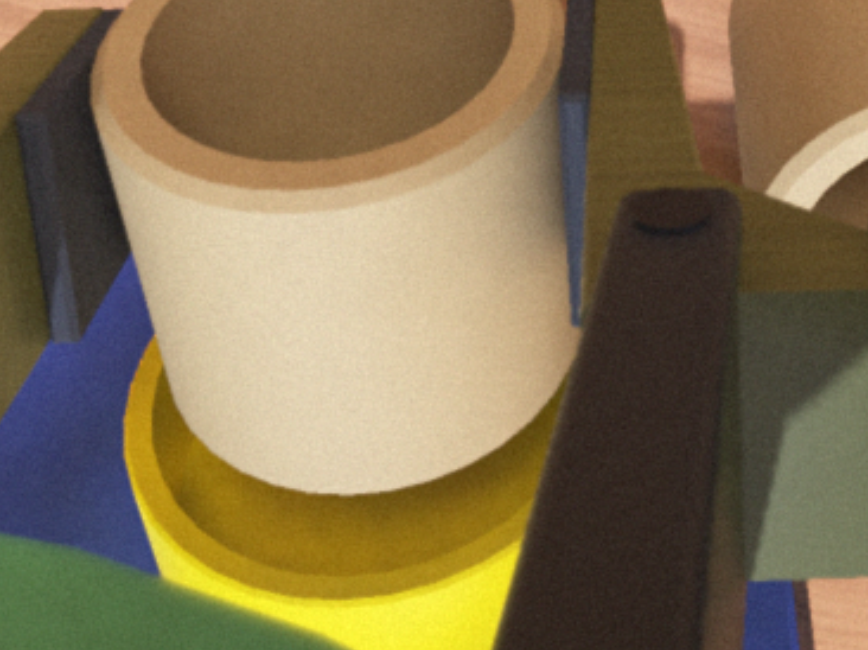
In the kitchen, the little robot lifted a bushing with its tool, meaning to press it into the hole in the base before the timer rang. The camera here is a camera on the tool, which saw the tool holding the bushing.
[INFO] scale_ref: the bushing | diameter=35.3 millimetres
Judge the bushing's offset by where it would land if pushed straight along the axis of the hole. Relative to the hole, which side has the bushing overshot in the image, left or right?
Right
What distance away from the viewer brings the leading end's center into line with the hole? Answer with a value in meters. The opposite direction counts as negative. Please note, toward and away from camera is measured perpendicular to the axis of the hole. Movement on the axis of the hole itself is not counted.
-0.002
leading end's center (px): (376, 313)
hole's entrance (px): (374, 374)
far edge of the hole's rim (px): (346, 220)
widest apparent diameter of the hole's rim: 450 px
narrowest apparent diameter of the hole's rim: 349 px
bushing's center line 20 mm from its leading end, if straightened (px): (344, 138)
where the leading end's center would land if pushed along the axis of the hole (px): (383, 351)
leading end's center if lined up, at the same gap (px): (367, 336)
